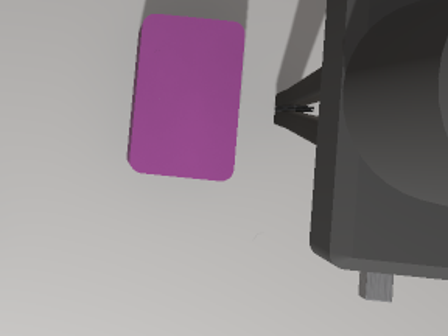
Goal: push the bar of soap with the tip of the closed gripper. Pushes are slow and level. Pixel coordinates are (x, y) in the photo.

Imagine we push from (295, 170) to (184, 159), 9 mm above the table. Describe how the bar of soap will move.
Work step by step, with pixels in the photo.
In the photo, it goes mostly left.
The center of mass is at (183, 97).
The push's line passes below the center of mass.
Pushing left, below the center of mass, turns it clockwise.
Answer: It slides, and turns clockwise by about 25° (seen from above).
